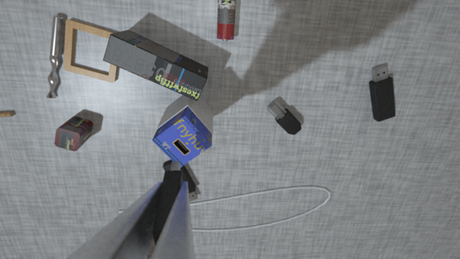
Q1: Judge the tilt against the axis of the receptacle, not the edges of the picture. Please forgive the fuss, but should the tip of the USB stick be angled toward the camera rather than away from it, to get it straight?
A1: No
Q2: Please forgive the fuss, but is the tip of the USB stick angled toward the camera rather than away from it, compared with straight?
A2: Yes
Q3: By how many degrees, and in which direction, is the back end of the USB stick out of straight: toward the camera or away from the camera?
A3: 5.2°, away from the camera
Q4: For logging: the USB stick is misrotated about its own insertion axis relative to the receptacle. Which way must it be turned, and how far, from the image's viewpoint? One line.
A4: counterclockwise 37.3 degrees
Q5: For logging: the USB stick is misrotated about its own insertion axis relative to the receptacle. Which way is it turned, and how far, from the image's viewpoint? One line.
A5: clockwise 37.3 degrees
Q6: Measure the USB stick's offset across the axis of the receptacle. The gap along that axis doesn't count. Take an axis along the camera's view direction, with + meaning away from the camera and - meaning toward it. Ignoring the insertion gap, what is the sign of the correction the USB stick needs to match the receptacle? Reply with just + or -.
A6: -
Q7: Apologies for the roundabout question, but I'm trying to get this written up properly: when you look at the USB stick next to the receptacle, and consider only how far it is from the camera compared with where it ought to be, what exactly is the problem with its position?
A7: It's too far from the camera
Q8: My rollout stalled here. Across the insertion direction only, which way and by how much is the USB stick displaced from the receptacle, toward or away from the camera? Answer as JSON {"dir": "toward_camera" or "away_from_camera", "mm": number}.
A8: {"dir": "away_from_camera", "mm": 2}
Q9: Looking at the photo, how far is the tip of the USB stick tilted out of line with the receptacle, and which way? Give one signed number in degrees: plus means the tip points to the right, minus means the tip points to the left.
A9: -2.9°
